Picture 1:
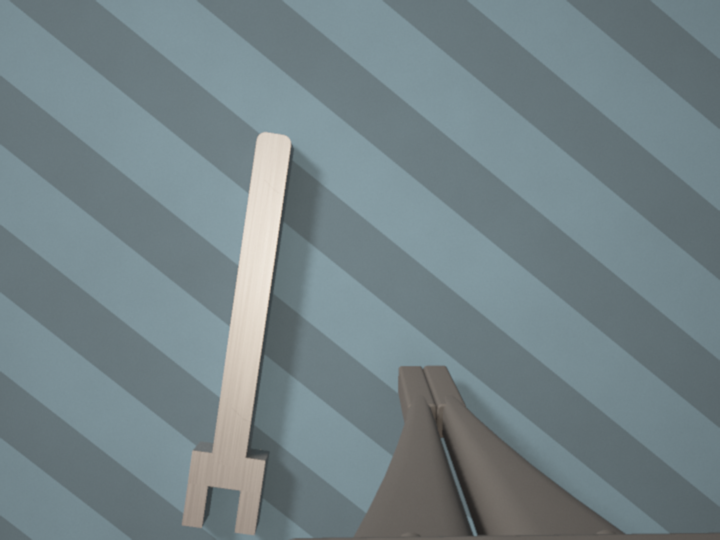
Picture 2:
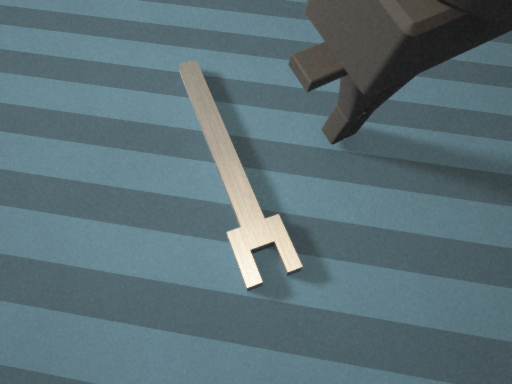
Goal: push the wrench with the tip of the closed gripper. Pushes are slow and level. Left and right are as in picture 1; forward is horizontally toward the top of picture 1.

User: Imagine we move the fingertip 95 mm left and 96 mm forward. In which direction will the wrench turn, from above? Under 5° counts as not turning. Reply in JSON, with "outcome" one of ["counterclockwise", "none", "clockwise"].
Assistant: {"outcome": "counterclockwise"}
